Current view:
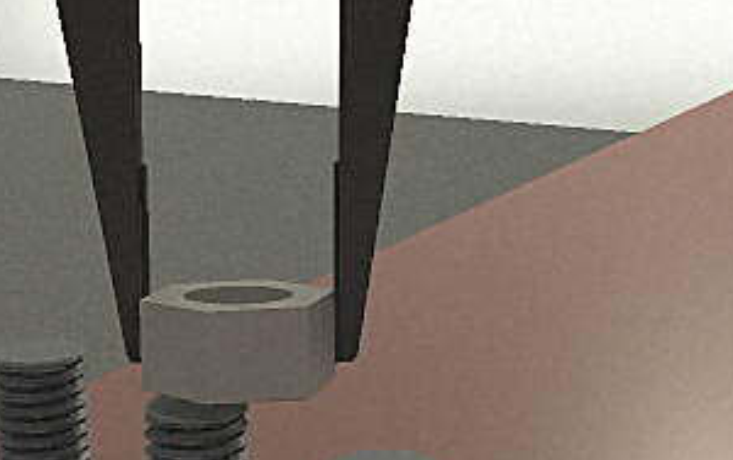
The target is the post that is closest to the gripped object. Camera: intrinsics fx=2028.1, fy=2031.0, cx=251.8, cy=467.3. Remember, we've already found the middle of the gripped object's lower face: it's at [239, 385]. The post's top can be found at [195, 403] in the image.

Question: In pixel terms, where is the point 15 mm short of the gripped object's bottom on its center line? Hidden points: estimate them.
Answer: [238, 305]
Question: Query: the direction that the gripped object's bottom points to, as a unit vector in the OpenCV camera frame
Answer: [0.01, 0.97, 0.25]
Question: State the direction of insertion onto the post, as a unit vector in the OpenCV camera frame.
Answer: [0.01, 0.94, 0.33]
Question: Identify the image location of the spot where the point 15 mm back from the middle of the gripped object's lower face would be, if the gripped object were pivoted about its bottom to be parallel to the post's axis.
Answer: [238, 307]
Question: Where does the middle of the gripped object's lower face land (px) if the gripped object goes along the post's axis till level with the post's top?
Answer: [240, 403]
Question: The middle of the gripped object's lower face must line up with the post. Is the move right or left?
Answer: Left
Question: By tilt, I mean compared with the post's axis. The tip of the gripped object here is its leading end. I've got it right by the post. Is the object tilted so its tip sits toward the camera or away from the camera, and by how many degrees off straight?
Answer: Tip toward the camera, 5°
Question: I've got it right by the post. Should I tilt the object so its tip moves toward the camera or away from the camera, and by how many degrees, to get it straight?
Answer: Tip away from the camera, 5°
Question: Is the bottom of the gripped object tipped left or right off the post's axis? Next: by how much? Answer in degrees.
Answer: 0°
